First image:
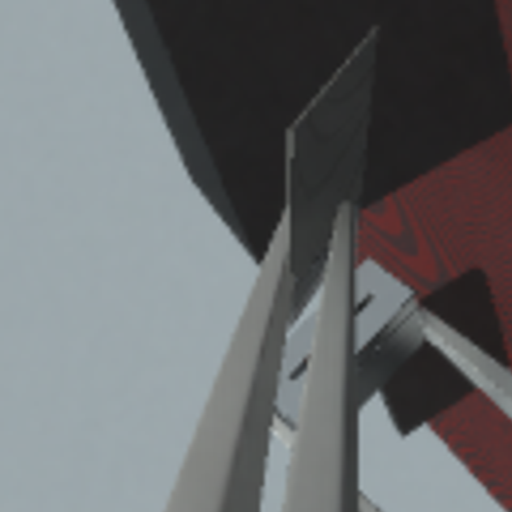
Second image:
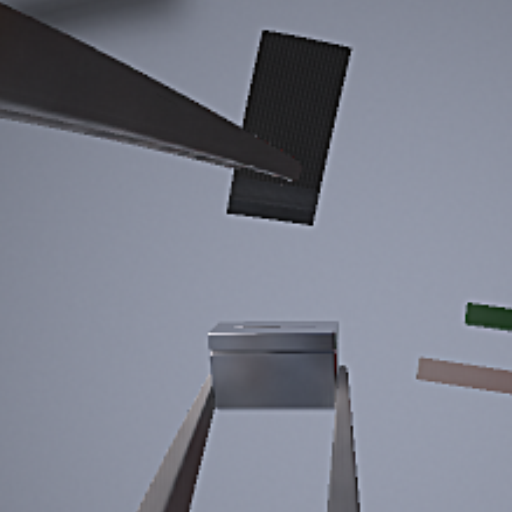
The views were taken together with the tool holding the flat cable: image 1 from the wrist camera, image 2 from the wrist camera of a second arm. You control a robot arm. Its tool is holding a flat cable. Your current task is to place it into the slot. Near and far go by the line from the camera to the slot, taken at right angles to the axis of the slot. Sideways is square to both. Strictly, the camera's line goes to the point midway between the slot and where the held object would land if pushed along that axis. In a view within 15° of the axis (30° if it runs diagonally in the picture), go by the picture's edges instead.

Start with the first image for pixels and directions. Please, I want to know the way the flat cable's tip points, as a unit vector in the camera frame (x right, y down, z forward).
[-0.17, 0.60, 0.78]
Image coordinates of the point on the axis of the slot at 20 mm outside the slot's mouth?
(313, 293)
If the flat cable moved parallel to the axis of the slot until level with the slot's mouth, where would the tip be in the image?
(353, 347)
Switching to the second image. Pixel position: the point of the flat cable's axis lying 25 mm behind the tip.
(287, 128)
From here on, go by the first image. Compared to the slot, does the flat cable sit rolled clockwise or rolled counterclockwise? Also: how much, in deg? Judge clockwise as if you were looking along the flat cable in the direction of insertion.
counterclockwise, 15°
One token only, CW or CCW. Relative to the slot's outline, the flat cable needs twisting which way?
CW
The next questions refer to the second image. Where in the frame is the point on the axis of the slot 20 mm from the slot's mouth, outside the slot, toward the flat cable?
(270, 258)
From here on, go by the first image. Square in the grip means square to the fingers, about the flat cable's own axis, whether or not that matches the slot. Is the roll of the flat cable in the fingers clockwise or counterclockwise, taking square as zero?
clockwise
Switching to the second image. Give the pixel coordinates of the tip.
(270, 219)
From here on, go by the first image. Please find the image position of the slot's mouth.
(332, 336)
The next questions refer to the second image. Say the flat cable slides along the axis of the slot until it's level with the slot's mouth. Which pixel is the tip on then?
(274, 331)
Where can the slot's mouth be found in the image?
(273, 326)
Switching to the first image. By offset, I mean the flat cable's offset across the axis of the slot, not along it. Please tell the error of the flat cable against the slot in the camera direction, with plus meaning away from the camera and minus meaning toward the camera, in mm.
-4.1 mm
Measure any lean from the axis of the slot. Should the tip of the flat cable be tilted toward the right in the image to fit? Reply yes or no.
yes
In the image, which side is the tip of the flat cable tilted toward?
Left
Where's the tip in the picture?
(324, 276)
